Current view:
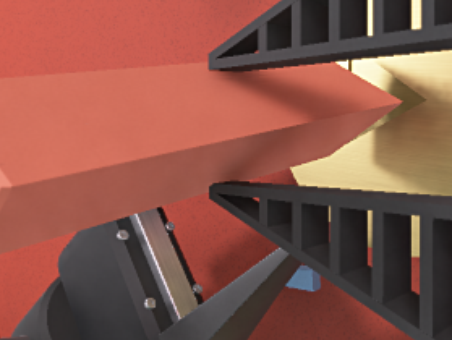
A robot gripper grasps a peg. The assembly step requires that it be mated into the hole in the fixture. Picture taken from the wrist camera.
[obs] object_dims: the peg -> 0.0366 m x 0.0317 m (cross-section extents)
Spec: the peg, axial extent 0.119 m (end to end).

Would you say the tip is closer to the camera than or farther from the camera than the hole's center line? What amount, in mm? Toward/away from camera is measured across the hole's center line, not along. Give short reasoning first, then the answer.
Tip at (350, 104), hole at (371, 96)
Gap along the axis ≈ 12.9 mm
Pushed straight in, it lands at (371, 103)
Its miss has a component of 0.7 px farther from the camera
Scale that way ≈ 2.39 px/mm
Offset = 0.7 / 2.39 = 0.3 mm
So: 0.3 mm farther
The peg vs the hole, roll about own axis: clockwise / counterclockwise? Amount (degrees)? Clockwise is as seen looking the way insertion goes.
6° counterclockwise
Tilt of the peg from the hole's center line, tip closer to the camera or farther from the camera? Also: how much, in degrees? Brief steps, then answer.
If it were straight, the peg would be seen about 35° from end-on
It's seen about 37° from end-on
Its back end leans 37 - 35 = 2° farther from the camera, so its tip points closer to the camera
So: 2° closer
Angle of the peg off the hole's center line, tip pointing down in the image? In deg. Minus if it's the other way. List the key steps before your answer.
Tip at (350, 104)
50 mm back along its center line: (241, 125)
If it were straight, that would be at (245, 109)
The difference has a component of 16.2 px down in the image
At about 3.66 px/mm, that's 16.2 / 3.66 = 4.4 mm
Its back end leans asin(4.4 / 50) = 5° that way, so its tip points up in the image
So: -5
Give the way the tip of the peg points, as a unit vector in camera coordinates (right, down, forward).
[0.69, -0.18, 0.70]
